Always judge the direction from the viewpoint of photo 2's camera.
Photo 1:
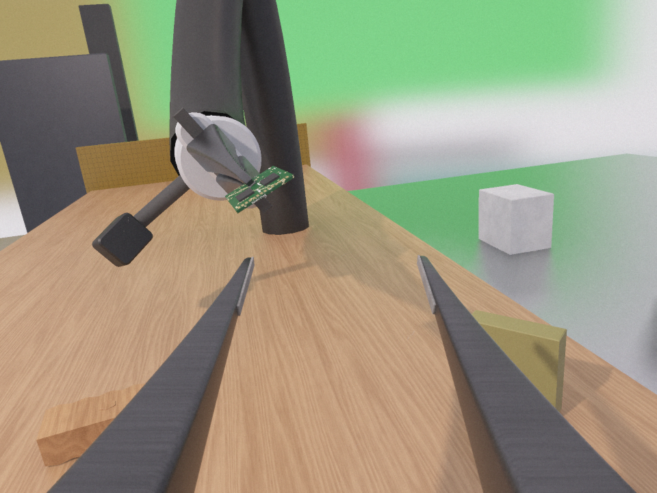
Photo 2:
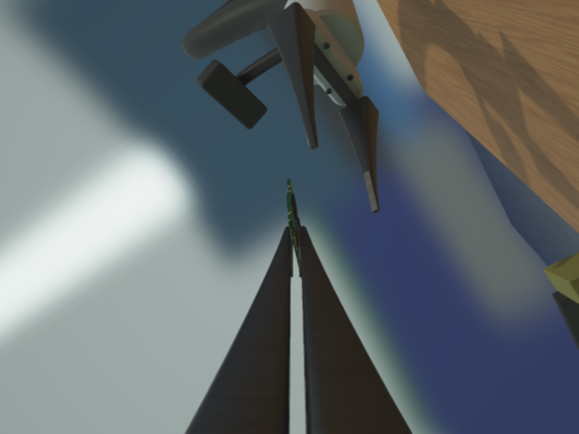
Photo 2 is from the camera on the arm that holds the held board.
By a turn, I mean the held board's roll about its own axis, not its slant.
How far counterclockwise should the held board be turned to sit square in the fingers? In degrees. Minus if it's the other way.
-10
